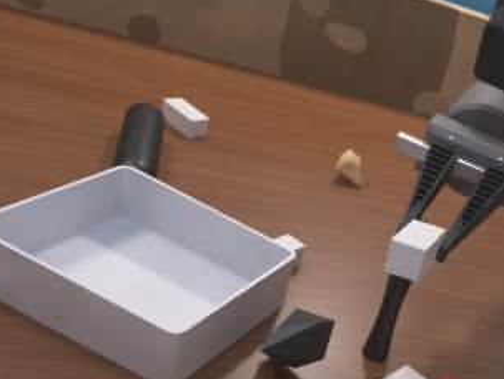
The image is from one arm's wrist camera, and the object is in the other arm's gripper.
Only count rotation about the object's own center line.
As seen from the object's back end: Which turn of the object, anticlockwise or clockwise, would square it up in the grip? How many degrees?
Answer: Anticlockwise, 5.5°
